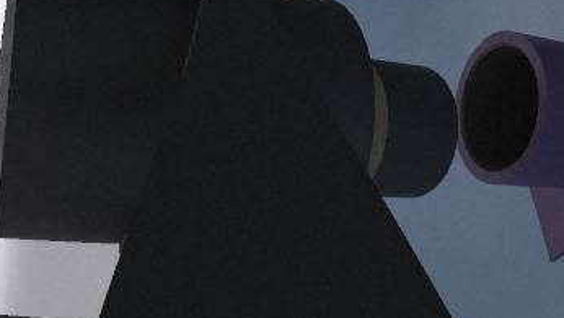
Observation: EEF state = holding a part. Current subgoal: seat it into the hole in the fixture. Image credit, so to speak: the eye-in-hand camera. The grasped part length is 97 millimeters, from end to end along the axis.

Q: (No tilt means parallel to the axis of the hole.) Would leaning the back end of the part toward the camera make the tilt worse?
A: Yes
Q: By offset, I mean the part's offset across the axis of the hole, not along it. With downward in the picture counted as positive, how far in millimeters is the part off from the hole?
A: +8.5 mm
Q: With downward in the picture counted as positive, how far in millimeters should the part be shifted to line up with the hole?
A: -8.5 mm
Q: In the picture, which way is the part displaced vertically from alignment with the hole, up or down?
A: Down
